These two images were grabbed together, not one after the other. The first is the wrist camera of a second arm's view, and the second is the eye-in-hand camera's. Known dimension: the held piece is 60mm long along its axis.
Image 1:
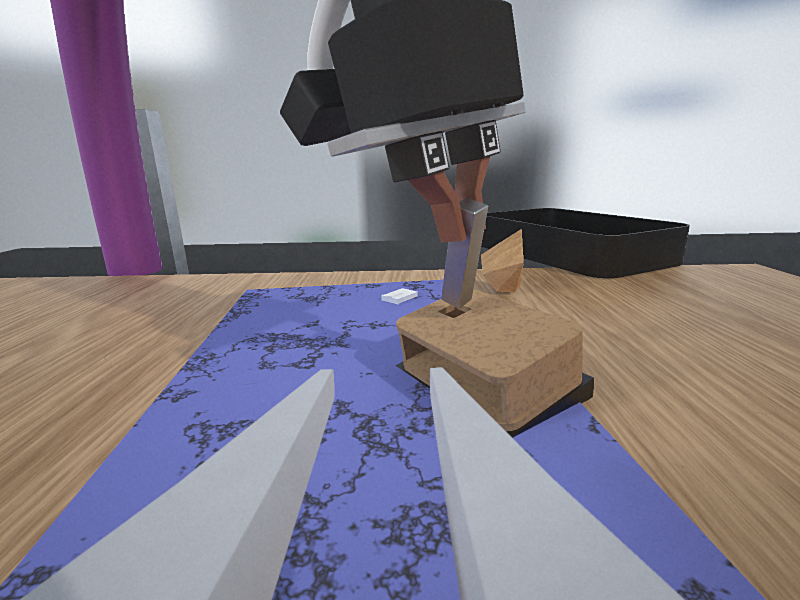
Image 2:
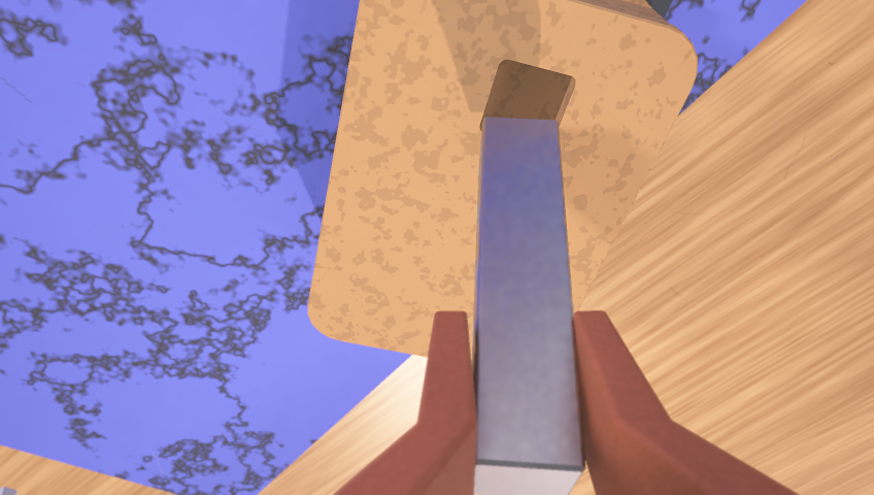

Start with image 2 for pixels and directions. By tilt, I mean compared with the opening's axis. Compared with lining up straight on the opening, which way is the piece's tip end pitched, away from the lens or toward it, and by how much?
Toward the lens, 16°

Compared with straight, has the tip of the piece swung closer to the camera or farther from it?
closer

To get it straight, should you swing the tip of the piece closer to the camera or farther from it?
farther

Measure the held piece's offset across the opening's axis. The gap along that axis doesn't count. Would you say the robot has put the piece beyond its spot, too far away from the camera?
Yes

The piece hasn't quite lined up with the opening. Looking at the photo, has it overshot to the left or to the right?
It has overshot to the left.

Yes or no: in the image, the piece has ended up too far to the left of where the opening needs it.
Yes

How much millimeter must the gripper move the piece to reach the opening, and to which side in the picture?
3.5 mm to the right

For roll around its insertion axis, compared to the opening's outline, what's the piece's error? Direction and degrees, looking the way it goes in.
Counterclockwise 13°

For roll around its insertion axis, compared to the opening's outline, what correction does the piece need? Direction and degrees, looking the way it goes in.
Clockwise 13°

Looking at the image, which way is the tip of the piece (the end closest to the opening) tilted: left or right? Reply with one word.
right
